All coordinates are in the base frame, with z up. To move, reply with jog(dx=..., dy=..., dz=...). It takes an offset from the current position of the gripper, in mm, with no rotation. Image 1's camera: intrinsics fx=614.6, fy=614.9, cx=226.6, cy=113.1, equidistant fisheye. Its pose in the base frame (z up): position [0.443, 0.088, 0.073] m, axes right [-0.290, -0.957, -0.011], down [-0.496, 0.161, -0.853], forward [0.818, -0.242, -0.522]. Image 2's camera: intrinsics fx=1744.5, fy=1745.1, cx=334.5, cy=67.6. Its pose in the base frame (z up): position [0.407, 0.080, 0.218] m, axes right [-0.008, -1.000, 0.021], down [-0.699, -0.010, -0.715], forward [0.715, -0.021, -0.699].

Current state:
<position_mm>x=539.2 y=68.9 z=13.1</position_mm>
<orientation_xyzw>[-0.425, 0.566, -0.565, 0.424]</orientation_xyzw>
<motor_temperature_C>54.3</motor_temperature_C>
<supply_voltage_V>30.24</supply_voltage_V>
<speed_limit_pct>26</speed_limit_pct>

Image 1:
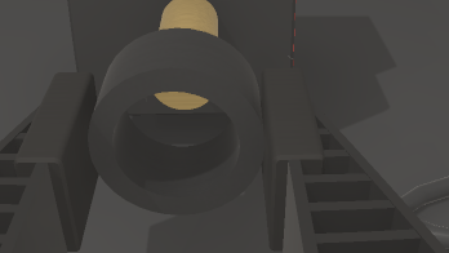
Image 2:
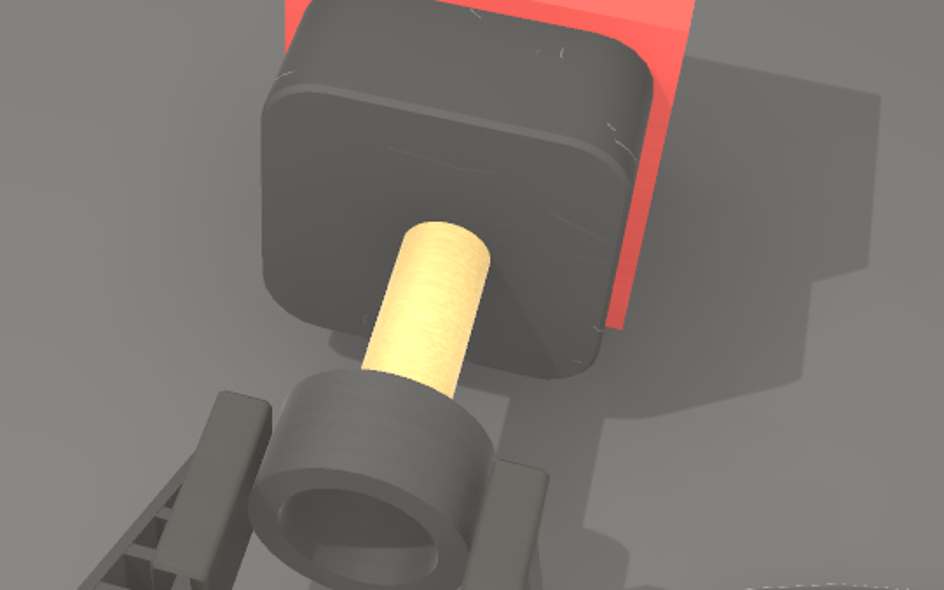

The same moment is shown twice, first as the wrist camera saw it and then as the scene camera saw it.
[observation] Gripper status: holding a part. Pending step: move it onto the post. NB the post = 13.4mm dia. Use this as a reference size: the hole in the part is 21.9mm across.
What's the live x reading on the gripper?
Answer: 539.2
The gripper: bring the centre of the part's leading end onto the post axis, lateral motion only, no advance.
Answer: jog(dx=-0.2, dy=-0.6, dz=2.7)
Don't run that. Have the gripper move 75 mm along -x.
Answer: jog(dx=-75.0, dy=0.0, dz=0.0)
